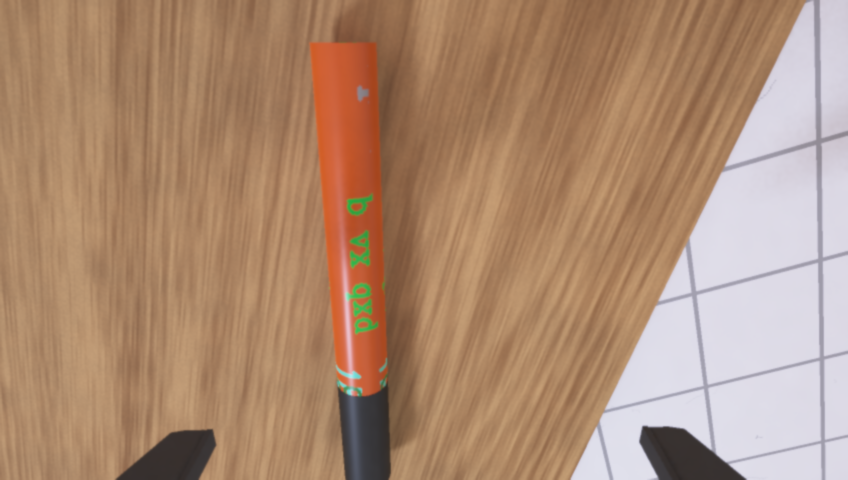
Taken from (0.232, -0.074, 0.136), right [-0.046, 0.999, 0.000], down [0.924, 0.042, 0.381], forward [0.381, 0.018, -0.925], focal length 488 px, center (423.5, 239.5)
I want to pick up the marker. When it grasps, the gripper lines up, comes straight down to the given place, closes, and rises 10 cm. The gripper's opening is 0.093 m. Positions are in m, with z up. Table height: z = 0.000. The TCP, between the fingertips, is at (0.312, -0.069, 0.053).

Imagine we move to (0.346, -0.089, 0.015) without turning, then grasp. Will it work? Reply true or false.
false
